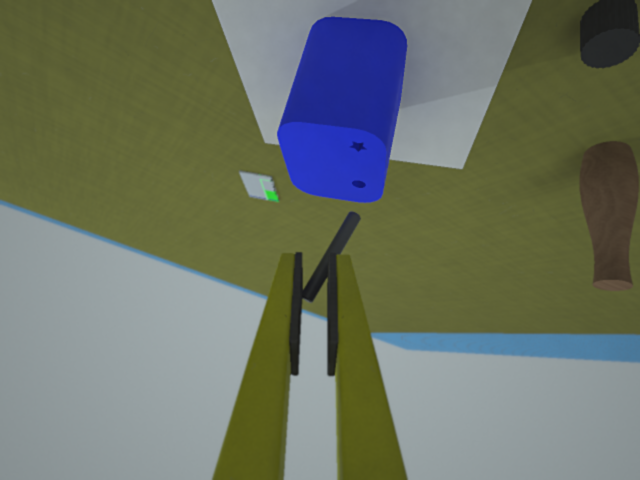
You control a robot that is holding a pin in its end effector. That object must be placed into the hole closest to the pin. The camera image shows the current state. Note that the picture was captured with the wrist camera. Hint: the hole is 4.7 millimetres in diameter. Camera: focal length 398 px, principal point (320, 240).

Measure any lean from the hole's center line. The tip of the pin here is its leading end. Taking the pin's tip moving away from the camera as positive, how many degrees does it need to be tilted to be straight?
4°
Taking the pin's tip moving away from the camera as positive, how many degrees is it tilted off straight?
-4°
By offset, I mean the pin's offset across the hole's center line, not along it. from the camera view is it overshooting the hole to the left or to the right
to the right
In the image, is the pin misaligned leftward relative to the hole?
No
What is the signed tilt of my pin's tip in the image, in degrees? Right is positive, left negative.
17°
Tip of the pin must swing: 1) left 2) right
1
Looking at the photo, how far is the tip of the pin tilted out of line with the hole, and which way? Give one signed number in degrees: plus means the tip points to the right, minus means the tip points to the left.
17°
